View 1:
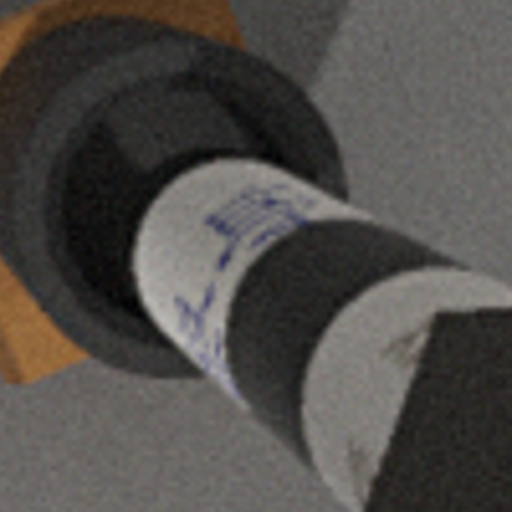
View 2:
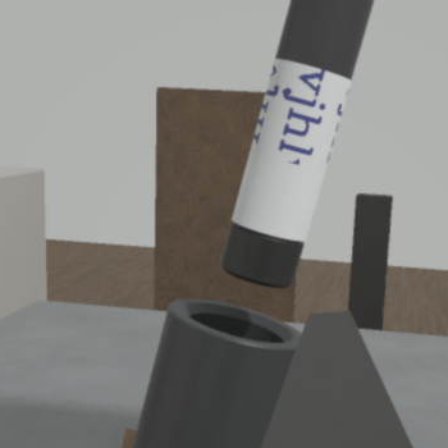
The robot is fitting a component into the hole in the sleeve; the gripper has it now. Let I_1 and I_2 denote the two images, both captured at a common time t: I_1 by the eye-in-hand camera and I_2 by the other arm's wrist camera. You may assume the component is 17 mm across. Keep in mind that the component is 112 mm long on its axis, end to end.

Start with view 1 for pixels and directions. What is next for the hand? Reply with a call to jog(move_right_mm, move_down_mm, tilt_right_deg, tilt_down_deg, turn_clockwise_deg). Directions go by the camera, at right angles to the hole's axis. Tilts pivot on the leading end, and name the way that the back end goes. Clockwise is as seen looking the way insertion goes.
jog(0.0, -1.1, 0, 0, 0)
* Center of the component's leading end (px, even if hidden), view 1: x=207, y=239
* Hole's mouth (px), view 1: x=183, y=211
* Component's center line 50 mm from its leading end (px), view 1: x=351, y=343
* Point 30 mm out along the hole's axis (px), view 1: x=253, y=260
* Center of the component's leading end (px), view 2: x=255, y=277
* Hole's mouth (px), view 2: x=238, y=322
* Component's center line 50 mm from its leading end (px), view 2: x=317, y=54
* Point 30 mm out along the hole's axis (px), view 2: x=273, y=194
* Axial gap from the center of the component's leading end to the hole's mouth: 11.0 mm
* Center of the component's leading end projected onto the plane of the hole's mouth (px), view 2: x=242, y=323
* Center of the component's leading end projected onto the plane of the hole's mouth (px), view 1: x=183, y=222
